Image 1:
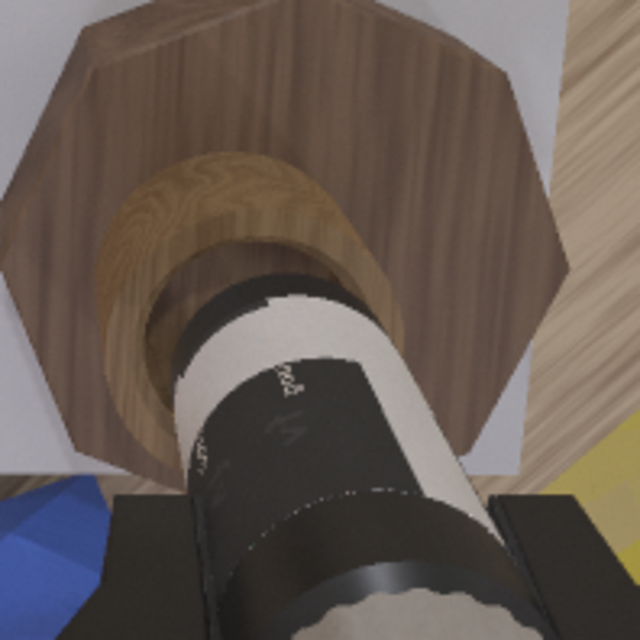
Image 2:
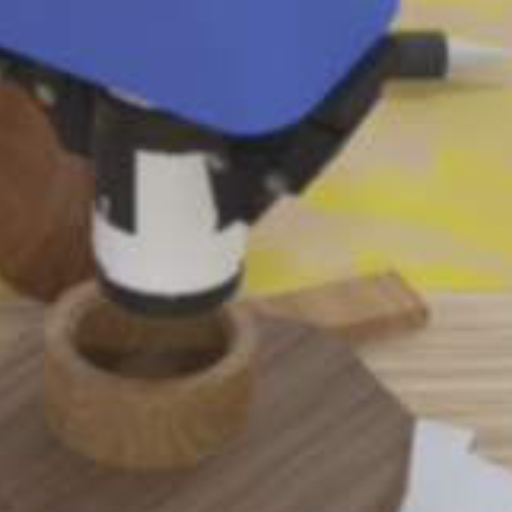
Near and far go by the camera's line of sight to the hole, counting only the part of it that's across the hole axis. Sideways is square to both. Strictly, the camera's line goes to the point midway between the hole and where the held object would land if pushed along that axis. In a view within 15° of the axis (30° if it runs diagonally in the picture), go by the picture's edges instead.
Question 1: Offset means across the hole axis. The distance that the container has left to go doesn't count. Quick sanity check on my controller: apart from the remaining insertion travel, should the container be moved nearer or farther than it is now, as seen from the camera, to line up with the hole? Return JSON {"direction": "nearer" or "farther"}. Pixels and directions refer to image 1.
{"direction": "farther"}
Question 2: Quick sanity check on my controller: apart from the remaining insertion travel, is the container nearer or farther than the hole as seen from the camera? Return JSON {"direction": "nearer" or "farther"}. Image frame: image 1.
{"direction": "nearer"}
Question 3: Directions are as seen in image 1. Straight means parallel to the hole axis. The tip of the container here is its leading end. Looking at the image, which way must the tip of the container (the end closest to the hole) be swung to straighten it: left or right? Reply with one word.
left
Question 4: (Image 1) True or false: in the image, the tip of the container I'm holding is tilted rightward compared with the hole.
True
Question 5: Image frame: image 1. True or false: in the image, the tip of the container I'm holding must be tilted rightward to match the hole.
False
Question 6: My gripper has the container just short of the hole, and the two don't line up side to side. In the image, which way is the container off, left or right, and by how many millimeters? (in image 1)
Right, 2 mm
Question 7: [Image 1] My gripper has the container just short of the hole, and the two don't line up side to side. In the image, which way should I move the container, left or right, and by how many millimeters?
Left, 2 mm
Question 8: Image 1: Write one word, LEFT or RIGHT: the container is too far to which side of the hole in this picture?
RIGHT
